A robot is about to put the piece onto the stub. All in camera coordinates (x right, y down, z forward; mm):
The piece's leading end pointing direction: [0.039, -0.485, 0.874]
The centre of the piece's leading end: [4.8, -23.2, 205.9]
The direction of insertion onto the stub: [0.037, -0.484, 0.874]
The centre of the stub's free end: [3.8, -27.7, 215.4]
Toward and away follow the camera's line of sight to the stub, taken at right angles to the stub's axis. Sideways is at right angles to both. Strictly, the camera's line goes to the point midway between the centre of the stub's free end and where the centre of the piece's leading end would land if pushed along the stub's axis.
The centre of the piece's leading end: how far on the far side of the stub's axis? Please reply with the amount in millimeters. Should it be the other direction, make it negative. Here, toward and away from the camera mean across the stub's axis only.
-0.7

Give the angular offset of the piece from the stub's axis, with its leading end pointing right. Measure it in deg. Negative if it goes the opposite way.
0

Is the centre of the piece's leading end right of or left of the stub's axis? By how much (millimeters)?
1.3 mm right
